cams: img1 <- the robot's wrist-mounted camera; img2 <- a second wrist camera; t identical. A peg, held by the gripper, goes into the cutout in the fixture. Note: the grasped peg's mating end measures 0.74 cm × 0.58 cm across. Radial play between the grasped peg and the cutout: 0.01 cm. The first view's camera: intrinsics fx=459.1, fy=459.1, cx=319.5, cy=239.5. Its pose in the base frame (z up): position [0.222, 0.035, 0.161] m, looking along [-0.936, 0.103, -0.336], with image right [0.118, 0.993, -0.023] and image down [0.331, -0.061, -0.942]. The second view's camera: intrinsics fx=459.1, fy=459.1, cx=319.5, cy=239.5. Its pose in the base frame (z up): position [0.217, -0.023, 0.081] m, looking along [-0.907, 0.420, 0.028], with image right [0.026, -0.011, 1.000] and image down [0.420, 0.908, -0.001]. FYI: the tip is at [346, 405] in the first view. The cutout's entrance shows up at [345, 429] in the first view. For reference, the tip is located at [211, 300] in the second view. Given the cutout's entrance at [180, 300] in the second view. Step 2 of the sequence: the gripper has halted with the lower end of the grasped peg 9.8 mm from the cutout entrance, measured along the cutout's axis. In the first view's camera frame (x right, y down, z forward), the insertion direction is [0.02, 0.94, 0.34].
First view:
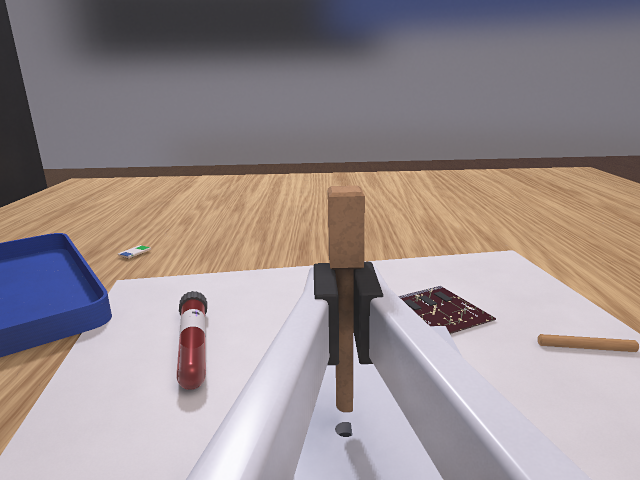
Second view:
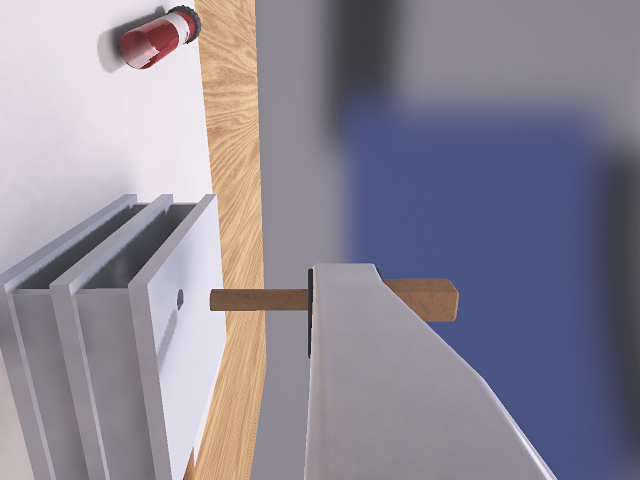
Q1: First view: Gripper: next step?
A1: Shift the peg 1 mm toward the camera. Then push it straight in.

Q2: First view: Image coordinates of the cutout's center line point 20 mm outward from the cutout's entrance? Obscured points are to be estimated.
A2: [345, 382]

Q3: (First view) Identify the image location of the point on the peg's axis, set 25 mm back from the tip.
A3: [346, 344]

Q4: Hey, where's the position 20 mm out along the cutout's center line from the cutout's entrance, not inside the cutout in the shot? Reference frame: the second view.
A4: [243, 300]

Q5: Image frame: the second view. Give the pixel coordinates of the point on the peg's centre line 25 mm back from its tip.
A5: [289, 300]

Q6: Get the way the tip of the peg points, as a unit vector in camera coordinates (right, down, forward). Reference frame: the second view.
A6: [-1.00, 0.00, -0.03]

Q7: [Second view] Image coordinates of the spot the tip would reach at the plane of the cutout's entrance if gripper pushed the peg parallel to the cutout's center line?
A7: [181, 300]

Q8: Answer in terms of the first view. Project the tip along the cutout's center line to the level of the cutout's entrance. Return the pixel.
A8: [346, 427]

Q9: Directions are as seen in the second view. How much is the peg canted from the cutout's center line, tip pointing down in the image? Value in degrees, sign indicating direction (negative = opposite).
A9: 0.0

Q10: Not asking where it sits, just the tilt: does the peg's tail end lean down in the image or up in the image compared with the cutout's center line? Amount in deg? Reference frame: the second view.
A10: 0.0°

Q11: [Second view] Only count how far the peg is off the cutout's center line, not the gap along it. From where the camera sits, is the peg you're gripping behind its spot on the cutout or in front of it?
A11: Behind

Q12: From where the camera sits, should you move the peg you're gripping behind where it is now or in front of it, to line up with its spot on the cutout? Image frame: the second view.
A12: In front
